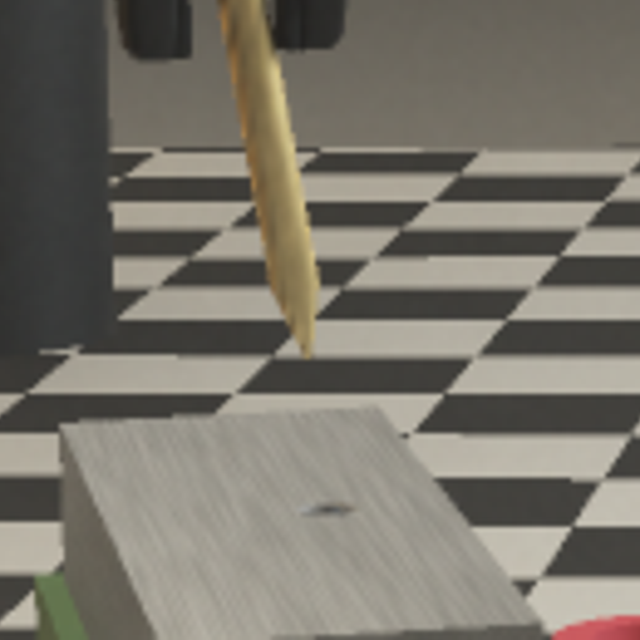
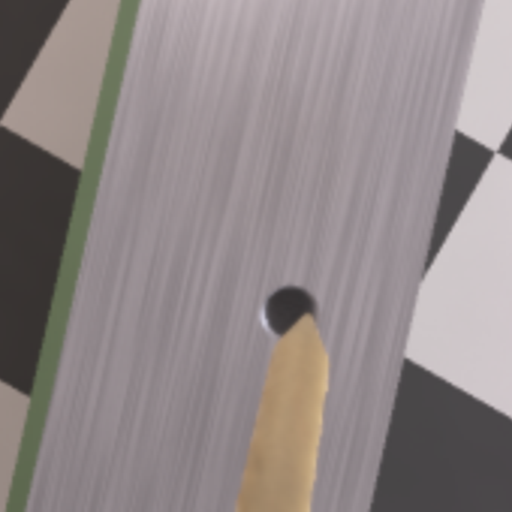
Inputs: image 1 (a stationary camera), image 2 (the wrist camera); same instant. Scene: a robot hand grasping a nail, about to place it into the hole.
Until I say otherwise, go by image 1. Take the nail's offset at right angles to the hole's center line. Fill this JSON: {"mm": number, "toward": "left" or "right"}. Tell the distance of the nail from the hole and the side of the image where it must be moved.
{"mm": 1.5, "toward": "right"}

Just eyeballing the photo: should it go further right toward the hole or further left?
It should go further right.

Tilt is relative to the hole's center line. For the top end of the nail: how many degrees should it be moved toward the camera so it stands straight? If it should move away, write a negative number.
-5°

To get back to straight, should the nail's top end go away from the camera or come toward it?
Away

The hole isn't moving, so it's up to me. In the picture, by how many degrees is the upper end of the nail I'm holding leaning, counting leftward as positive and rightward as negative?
9°

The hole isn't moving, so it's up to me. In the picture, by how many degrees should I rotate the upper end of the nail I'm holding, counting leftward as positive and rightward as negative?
-9°

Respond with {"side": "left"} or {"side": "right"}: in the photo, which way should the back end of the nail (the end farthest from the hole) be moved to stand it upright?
{"side": "right"}

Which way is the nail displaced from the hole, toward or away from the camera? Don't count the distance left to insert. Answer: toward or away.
away

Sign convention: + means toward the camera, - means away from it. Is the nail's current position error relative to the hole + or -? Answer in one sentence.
The error is -.
